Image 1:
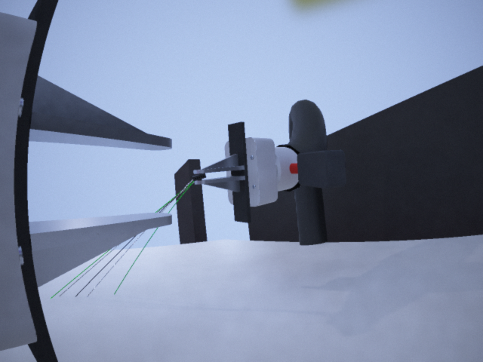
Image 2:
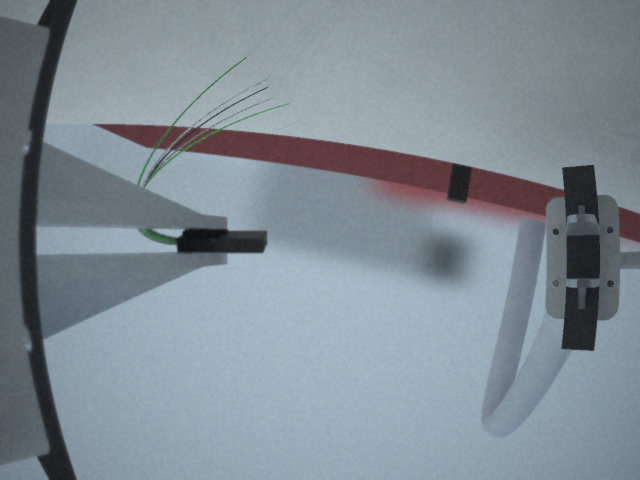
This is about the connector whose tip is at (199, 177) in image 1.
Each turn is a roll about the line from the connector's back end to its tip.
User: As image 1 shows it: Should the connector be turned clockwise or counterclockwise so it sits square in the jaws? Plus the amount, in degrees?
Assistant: clockwise, 12 degrees
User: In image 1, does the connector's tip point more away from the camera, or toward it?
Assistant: toward
